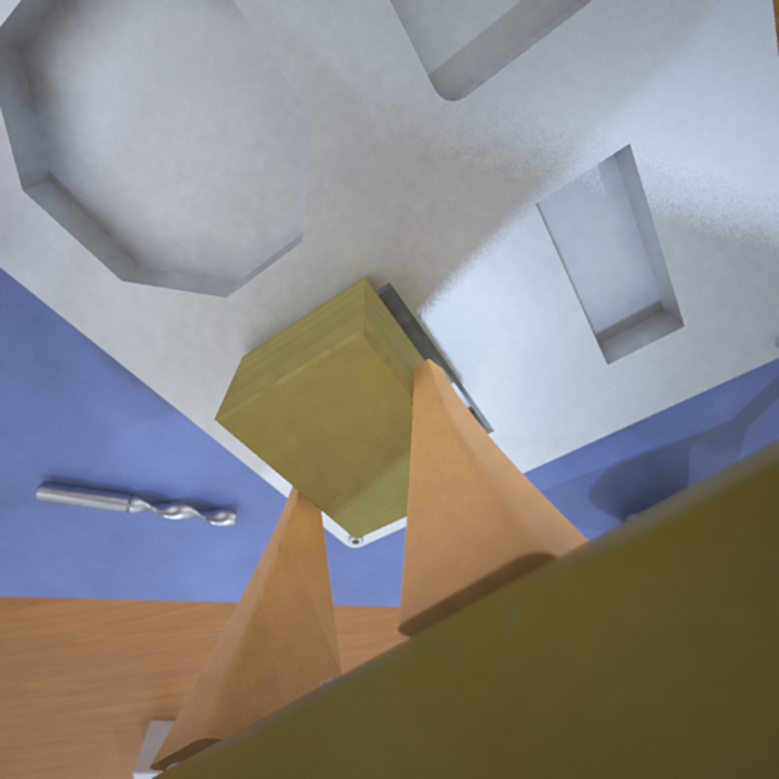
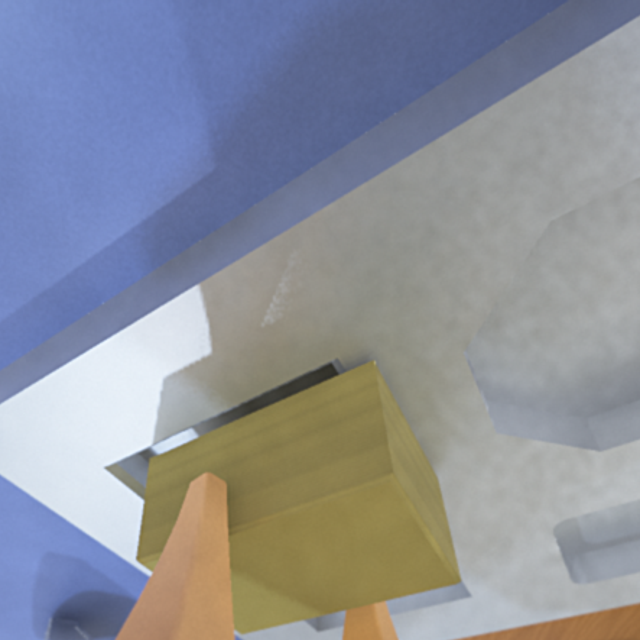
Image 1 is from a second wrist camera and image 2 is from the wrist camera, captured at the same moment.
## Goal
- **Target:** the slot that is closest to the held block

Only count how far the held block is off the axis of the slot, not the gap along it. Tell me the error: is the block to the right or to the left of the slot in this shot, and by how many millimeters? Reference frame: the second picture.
To the right, 7.4 millimeters

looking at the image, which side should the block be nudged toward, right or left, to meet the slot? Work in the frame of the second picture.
left

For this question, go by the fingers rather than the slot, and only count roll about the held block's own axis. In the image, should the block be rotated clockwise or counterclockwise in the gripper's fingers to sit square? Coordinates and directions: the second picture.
counterclockwise

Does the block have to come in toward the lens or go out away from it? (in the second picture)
out
